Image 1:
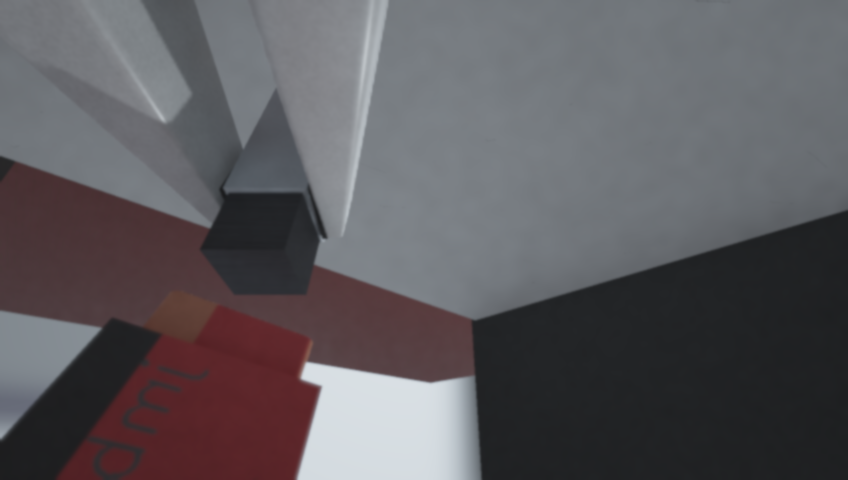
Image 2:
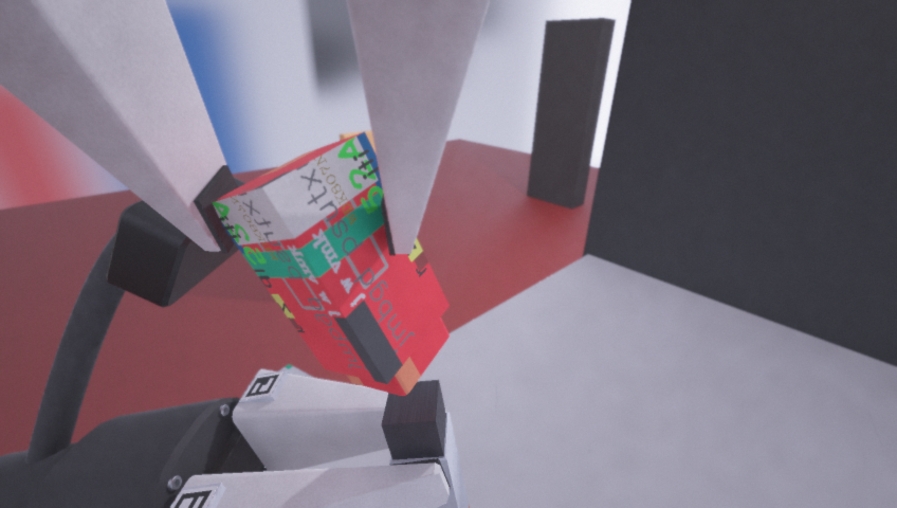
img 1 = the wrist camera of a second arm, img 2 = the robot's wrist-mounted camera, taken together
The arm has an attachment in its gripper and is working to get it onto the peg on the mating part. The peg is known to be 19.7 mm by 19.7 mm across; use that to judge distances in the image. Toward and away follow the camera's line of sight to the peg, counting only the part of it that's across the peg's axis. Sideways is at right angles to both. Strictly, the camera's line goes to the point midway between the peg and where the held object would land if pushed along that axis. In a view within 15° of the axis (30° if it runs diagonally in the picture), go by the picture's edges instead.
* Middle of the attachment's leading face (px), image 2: [400, 358]
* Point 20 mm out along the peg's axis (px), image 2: [400, 360]
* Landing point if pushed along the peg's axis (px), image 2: [411, 399]

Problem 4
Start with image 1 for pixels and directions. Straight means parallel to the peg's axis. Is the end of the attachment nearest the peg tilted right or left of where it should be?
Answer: right

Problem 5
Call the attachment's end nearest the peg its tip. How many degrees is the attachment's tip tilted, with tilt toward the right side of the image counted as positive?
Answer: 7.1°
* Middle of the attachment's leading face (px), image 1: [231, 351]
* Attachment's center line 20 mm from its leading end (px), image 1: [180, 448]

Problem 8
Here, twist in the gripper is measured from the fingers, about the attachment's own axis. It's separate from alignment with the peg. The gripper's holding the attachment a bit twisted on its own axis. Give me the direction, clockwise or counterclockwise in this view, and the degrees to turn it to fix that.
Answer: Counterclockwise, 30.6°
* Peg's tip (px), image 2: [411, 401]

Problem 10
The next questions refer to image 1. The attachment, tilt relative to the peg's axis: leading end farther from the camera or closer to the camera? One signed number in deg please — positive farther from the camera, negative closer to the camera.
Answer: 11.7

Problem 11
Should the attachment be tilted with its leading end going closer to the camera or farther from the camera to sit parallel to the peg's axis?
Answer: Closer
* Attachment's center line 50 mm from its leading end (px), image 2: [329, 239]
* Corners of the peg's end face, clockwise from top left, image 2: [390, 383], [439, 379], [435, 420], [381, 424]
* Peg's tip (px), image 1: [257, 274]
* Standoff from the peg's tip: 20.2 mm

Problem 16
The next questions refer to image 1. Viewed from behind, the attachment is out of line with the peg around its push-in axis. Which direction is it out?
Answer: Clockwise
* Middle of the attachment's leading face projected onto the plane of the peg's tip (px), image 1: [259, 274]

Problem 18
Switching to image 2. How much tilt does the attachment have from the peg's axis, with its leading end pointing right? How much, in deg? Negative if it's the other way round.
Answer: 13.1

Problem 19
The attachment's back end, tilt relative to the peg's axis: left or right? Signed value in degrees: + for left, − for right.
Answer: 13.1
